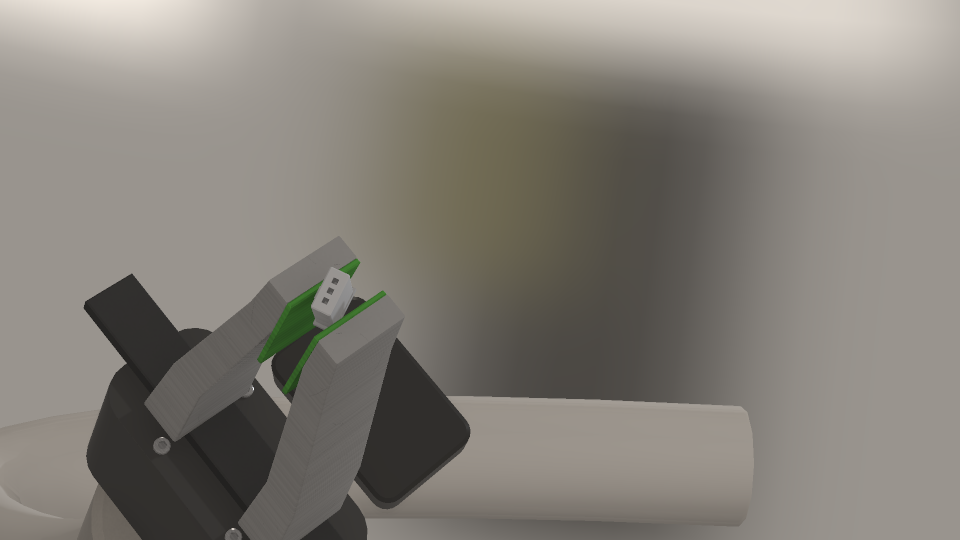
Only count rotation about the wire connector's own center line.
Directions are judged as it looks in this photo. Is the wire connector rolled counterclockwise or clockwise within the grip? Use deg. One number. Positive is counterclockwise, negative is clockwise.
25.4
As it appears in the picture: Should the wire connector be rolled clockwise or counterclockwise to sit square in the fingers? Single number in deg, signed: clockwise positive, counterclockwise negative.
25.4
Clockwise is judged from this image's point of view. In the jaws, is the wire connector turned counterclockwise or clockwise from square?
Counterclockwise
